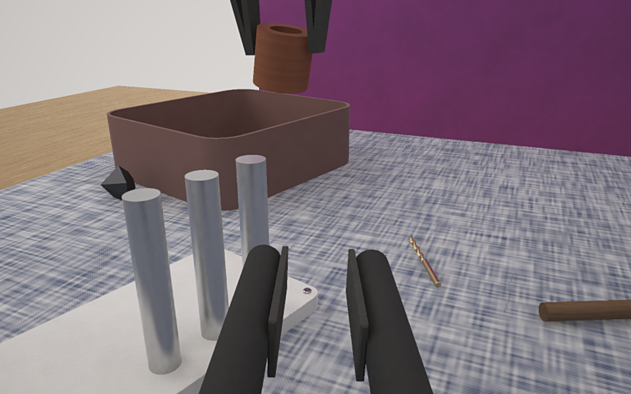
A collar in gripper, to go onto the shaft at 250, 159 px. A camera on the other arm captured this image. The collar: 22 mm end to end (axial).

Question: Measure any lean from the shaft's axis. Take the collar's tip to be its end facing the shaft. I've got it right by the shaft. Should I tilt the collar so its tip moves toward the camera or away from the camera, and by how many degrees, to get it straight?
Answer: Tip toward the camera, 8°
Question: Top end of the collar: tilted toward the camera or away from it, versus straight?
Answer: Toward
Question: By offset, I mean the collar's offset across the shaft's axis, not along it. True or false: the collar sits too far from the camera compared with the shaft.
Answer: True
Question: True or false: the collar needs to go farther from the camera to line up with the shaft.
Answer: False
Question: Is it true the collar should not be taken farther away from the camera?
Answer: Yes
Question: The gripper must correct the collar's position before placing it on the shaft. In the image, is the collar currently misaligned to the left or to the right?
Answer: To the right
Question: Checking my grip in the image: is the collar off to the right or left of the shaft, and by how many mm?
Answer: Right, 13.1 mm
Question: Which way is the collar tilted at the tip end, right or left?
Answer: Left
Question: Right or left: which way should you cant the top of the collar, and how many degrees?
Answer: Left, 7 degrees
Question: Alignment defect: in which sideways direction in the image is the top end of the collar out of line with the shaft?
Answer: Right
